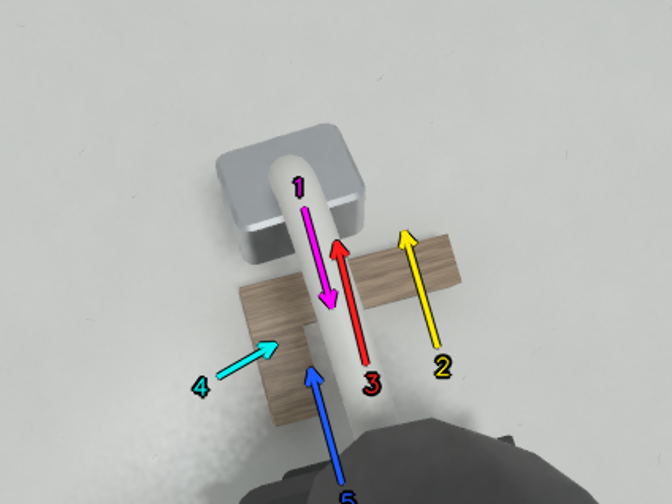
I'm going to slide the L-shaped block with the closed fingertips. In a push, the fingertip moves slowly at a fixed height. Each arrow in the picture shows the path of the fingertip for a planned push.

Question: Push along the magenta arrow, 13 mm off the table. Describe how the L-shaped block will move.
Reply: It slides along with almost no turn.
